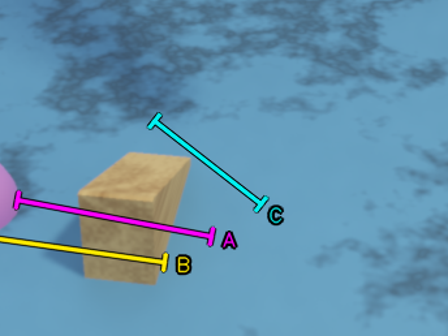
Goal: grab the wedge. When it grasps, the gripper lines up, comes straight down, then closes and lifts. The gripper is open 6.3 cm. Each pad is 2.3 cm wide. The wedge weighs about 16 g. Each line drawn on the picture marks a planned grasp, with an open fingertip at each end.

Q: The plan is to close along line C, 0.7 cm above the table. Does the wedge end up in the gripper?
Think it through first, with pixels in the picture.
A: Open fingertips: (154, 121) and (261, 204)
Way in: clear.
The fingers overlap it by 0.3 cm from their tips.
They meet a corner or a slope.
That's too steep for friction to hold.
Answer: No.
